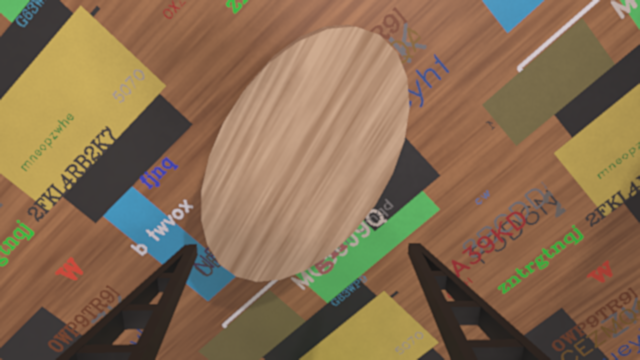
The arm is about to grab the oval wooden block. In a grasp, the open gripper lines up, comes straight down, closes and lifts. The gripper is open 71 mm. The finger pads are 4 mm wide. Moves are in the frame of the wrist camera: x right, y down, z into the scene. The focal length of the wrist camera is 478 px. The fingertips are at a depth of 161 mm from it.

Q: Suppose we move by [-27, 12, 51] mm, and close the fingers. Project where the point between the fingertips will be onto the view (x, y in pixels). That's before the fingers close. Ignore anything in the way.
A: [245, 259]

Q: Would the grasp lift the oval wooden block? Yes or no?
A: No
